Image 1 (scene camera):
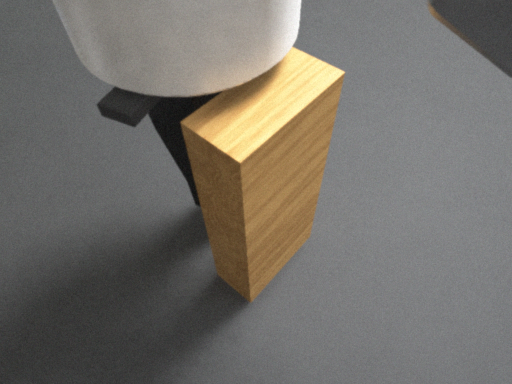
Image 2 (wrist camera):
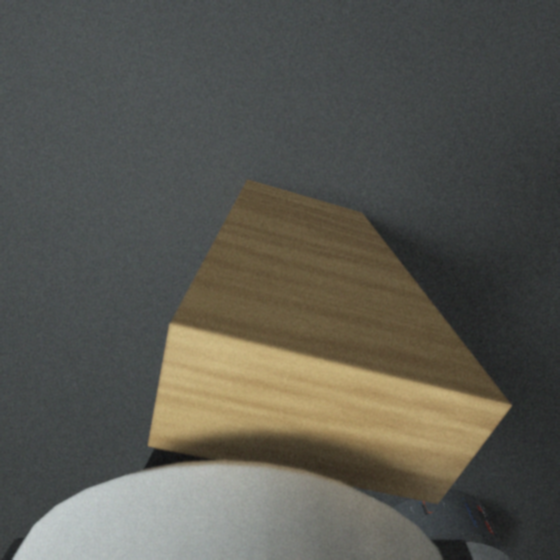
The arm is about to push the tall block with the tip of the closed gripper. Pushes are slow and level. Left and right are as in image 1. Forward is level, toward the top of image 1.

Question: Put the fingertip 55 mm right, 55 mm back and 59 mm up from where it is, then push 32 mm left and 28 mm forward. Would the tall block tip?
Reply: Yes.
